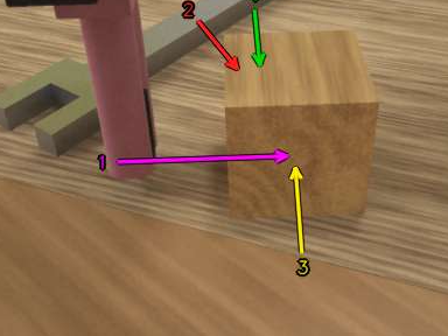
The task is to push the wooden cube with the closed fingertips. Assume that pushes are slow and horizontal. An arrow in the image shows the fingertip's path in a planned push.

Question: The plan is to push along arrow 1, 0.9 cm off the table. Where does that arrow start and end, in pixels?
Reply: From (118, 161) to (286, 156)

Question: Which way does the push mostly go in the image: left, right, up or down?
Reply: right

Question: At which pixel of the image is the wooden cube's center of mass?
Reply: (293, 122)

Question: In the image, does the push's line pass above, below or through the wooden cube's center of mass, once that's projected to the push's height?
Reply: Through it

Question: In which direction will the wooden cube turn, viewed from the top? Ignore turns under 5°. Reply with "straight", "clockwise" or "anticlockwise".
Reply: straight
